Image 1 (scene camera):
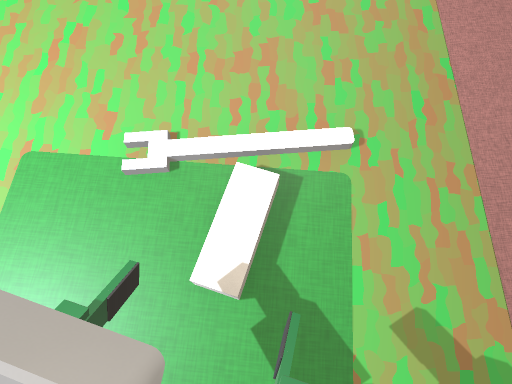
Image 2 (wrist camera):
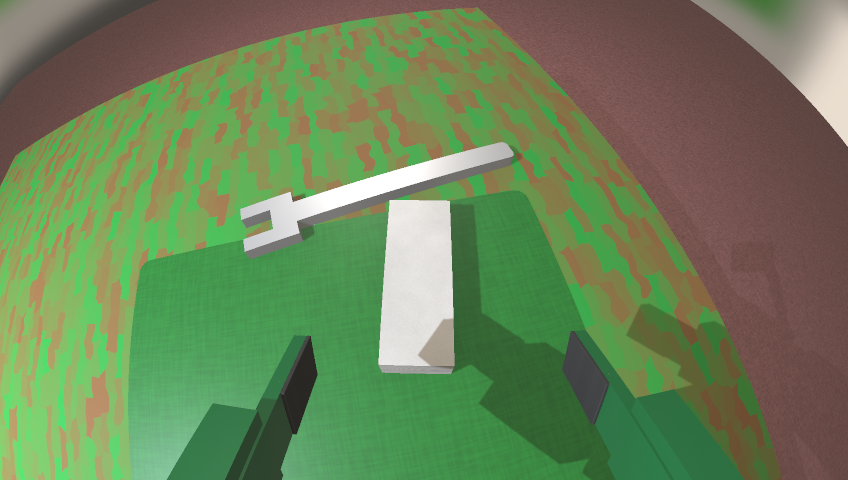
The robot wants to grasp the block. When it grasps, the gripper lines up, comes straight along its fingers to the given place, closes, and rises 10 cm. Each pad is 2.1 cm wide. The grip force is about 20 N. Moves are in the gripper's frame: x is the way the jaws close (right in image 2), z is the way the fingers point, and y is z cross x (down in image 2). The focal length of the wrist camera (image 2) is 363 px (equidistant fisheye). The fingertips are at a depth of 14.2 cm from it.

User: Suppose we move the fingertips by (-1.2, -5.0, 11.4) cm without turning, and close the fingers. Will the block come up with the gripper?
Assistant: No
